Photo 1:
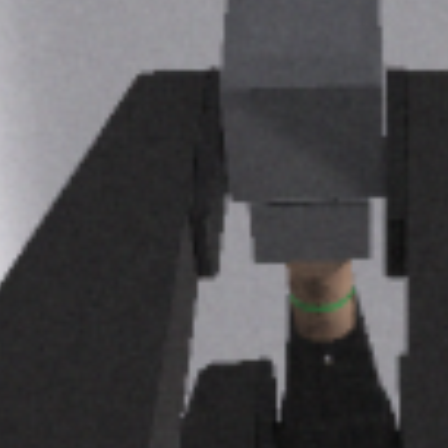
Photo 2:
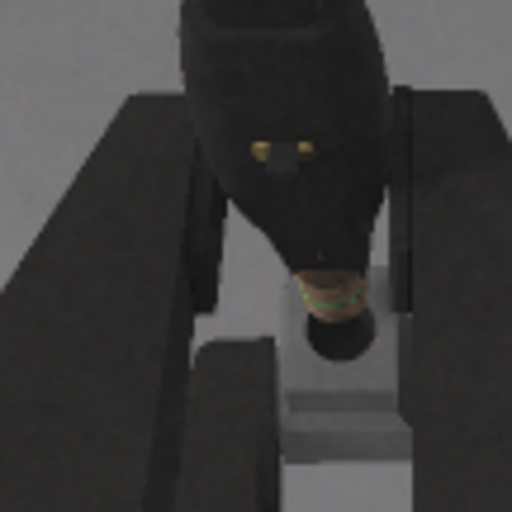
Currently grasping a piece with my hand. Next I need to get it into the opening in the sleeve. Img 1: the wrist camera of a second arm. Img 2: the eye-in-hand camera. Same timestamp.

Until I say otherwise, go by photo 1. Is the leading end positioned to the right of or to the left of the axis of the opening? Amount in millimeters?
0 mm
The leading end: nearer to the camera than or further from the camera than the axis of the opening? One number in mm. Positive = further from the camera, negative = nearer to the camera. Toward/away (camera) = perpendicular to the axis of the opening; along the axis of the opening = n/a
+1
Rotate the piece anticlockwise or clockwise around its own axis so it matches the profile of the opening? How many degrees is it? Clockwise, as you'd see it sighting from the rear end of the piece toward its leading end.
anticlockwise, 2°
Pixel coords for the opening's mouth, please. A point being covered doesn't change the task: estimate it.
x=312, y=214
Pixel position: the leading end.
x=318, y=255
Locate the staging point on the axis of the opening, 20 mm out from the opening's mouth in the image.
x=321, y=355
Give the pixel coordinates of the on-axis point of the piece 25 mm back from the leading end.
x=335, y=416
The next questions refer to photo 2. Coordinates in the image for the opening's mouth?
x=341, y=327
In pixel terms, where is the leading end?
x=335, y=291
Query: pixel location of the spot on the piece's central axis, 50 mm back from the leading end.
x=277, y=43
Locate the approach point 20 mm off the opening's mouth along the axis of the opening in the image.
x=331, y=255
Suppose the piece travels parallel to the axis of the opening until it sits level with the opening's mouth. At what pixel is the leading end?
x=339, y=314
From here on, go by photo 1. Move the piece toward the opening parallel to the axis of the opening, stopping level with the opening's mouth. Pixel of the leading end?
x=315, y=205
